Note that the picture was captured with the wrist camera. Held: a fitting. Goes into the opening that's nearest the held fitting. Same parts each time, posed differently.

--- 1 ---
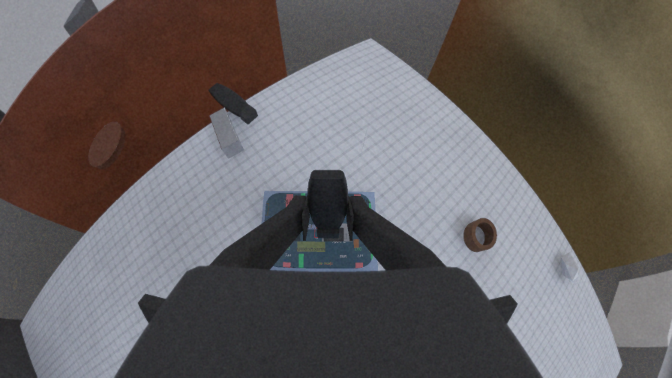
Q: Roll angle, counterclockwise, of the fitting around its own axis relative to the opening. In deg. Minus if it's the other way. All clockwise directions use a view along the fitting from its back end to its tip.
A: 0.0
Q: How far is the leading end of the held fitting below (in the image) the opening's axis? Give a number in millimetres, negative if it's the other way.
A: -0.2
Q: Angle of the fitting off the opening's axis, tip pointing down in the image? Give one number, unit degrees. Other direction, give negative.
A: 7.4
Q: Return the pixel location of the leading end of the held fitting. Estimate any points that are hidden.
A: x=328, y=231
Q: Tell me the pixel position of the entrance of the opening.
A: x=333, y=234
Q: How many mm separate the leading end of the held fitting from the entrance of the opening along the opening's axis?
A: Unclear when looking along the axis: probably 0 to 19 mm. A side view would help.

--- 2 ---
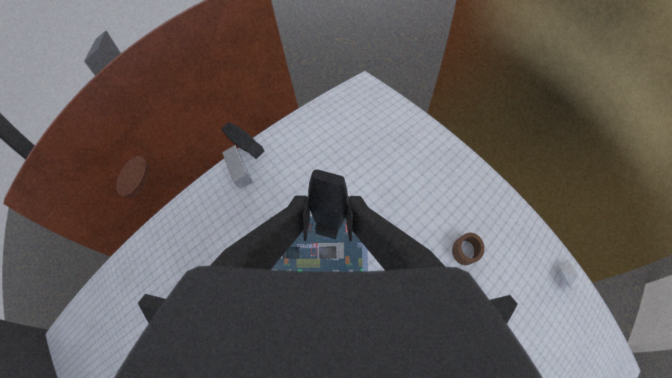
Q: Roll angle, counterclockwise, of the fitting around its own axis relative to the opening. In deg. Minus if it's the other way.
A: -16.4
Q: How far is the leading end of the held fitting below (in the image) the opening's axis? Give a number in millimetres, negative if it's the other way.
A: -7.9
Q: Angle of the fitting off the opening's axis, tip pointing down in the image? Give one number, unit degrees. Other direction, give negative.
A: -0.1
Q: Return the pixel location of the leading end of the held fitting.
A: x=327, y=230
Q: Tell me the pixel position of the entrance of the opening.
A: x=327, y=252
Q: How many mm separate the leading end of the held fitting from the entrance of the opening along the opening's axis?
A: Unclear when looking along the axis: probably 30 to 54 mm. A side view would help.

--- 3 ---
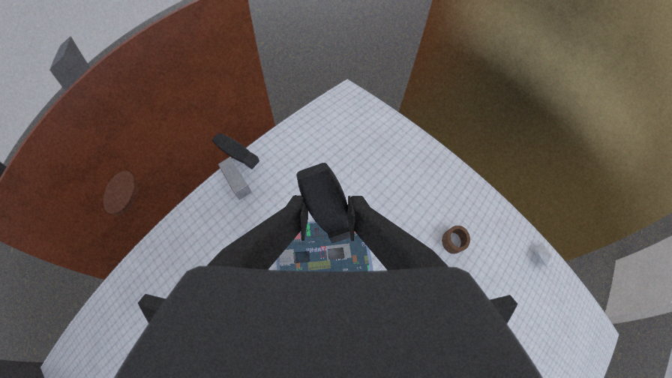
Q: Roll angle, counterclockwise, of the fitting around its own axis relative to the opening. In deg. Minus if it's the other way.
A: 9.5
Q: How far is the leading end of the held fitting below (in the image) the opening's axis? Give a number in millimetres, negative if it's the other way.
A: -1.6
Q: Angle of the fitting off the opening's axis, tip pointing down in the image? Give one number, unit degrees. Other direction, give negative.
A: 5.2
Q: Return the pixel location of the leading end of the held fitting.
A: x=340, y=234
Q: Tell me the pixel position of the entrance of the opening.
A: x=335, y=253
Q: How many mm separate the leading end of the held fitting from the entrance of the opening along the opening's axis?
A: Unclear when looking along the axis: probably 51 to 78 mm. A side view would help.

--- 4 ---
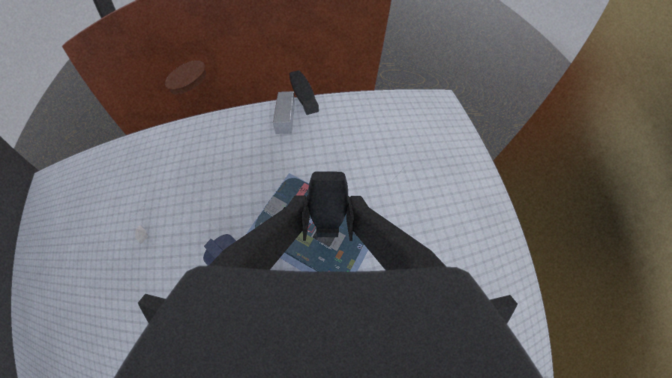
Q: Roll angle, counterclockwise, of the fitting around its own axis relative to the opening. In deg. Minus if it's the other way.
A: 29.0
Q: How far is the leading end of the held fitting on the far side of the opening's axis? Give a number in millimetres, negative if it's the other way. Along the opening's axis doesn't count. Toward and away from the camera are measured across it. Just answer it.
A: 0.0
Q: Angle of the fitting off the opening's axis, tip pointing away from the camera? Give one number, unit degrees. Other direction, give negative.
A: 0.0
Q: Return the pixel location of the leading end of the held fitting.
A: x=327, y=230
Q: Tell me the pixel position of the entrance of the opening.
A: x=324, y=236
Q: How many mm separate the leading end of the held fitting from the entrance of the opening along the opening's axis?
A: Unclear from this far: probably 1 to 23 mm. A closer look would help.

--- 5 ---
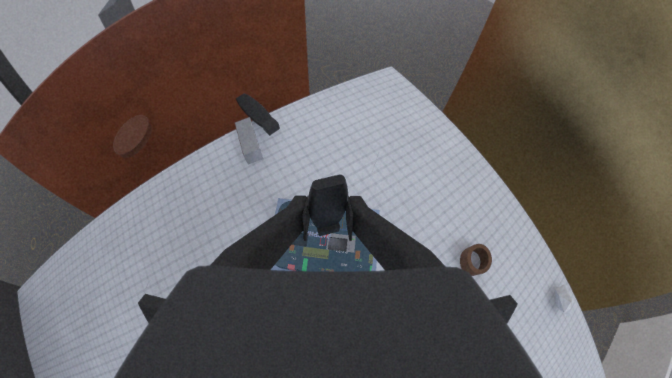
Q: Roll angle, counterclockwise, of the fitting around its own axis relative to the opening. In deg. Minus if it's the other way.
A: 22.2
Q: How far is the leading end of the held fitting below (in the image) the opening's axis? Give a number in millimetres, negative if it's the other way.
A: -6.6
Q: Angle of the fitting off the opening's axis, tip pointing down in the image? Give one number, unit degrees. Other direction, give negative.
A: -2.2
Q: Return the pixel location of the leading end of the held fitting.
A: x=327, y=227
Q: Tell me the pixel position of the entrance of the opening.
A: x=337, y=244
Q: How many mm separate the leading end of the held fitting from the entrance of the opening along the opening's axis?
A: Unclear when looking along the axis: probably 15 to 38 mm. A side view would help.

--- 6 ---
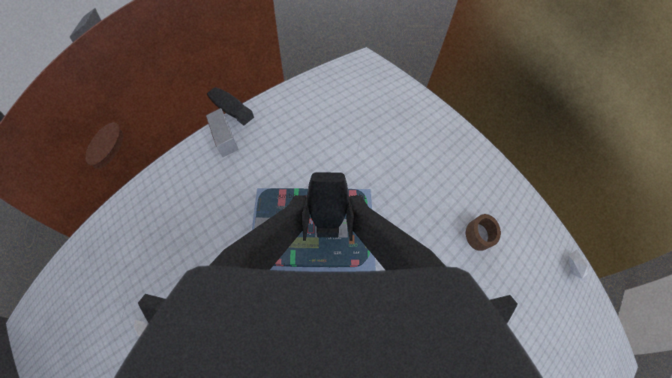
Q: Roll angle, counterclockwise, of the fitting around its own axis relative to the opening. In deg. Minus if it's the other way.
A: 0.0
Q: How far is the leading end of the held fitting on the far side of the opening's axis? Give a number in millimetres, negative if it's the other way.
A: 0.0
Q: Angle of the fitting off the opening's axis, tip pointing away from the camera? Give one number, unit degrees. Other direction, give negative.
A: 0.0
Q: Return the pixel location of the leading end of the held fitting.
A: x=327, y=230
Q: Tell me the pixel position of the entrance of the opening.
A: x=327, y=230
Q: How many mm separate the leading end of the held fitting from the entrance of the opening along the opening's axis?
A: Unclear from this far: probably 0 to 7 mm. A closer look would help.
